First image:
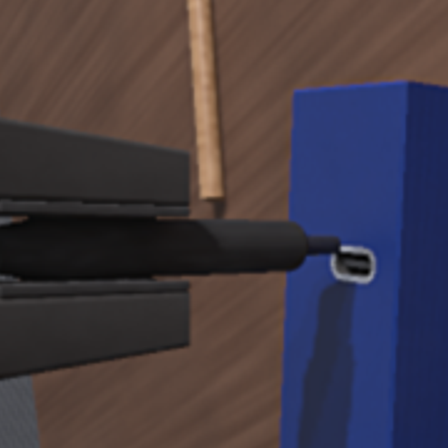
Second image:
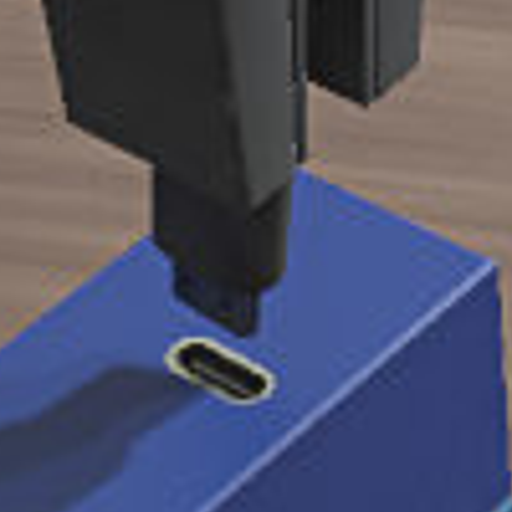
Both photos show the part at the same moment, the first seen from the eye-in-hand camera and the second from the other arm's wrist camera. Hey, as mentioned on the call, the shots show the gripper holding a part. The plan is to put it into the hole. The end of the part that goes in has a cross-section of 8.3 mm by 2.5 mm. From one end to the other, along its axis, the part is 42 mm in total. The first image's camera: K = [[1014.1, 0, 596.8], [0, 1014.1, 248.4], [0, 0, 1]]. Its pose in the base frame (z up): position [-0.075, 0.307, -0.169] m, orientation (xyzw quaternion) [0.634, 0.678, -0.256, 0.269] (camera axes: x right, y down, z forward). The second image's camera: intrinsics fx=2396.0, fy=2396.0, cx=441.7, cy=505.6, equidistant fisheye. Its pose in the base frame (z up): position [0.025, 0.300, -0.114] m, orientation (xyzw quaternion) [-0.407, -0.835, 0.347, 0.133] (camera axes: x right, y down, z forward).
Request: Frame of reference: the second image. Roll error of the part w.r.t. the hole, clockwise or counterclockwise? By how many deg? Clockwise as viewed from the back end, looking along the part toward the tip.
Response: 3.7° counterclockwise
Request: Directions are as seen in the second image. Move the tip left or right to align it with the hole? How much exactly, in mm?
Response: 0.4 mm left
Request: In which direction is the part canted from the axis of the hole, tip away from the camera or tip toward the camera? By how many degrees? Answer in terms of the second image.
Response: 9.7° away
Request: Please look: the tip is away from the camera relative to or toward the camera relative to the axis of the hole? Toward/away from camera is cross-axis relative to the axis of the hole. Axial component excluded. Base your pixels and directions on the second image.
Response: away
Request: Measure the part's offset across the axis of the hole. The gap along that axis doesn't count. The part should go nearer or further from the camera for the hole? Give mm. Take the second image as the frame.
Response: Nearer, 3.0 mm.
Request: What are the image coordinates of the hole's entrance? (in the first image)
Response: [353, 264]
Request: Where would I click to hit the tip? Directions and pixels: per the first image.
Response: [319, 245]
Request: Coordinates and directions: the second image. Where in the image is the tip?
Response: [215, 310]
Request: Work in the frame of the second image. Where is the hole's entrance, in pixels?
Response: [219, 371]
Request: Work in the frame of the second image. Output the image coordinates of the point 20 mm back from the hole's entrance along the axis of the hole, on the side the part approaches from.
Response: [186, 175]
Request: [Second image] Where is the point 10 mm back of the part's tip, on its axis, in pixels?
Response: [218, 226]
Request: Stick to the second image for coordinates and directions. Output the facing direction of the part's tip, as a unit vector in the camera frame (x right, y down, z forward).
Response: [-0.10, 0.58, 0.81]
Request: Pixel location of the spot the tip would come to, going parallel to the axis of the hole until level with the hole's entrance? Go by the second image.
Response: [221, 345]
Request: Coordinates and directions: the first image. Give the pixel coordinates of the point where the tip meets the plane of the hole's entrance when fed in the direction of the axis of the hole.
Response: [345, 245]
